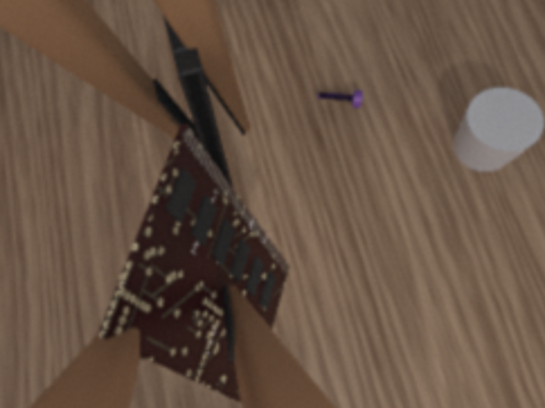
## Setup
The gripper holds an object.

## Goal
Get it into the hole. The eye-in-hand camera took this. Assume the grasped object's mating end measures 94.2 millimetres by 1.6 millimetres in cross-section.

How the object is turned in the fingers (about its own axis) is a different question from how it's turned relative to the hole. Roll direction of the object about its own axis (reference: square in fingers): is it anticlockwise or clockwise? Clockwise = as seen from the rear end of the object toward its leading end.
anticlockwise

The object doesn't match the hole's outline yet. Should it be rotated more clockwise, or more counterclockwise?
It should be rotated more clockwise.

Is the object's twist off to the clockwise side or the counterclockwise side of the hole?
counterclockwise

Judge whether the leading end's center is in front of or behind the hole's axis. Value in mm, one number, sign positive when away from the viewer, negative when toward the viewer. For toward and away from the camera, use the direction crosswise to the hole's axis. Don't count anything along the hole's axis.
-2

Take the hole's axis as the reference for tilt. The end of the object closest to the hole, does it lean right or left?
It leans right.

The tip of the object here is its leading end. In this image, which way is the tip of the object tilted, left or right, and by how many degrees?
Right, 31 degrees
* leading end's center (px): [247, 210]
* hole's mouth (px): [217, 165]
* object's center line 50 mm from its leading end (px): [197, 367]
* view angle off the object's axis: 68°
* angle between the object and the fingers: 61°
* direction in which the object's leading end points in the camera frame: [0.31, -0.88, 0.35]
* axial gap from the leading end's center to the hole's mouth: 19 mm
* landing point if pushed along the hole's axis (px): [233, 158]
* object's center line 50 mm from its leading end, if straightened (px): [292, 370]
